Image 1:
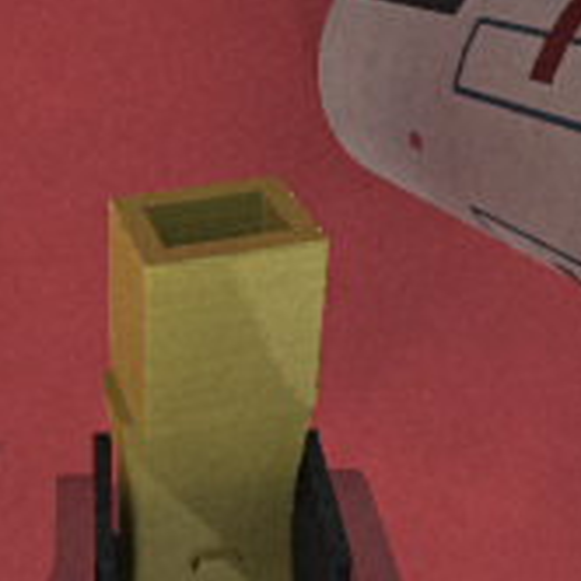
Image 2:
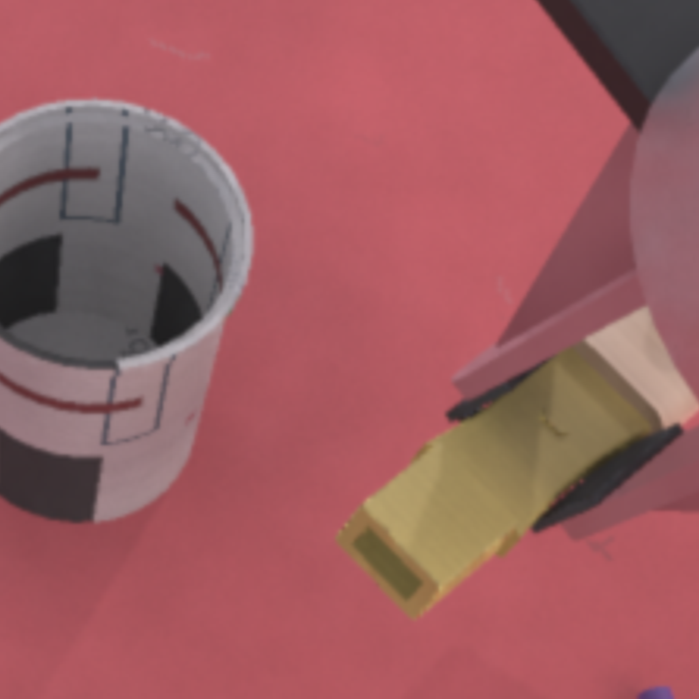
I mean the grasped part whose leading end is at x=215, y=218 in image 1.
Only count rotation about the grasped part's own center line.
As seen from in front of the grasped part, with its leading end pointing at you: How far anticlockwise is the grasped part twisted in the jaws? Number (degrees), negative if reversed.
13.4
